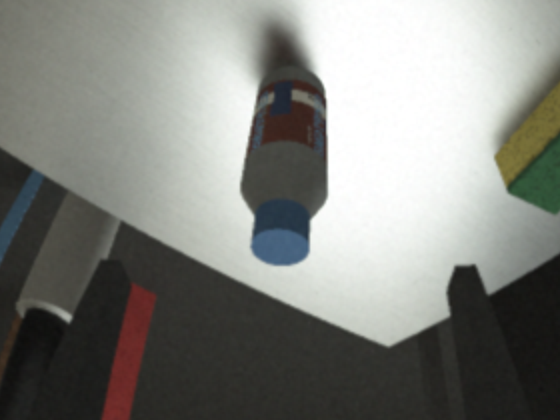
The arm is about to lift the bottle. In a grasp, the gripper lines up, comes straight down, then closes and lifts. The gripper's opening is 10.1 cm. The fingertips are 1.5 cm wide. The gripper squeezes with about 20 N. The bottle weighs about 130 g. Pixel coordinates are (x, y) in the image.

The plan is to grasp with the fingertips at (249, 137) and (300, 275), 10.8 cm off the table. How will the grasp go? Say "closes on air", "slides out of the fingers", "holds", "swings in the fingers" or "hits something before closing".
holds
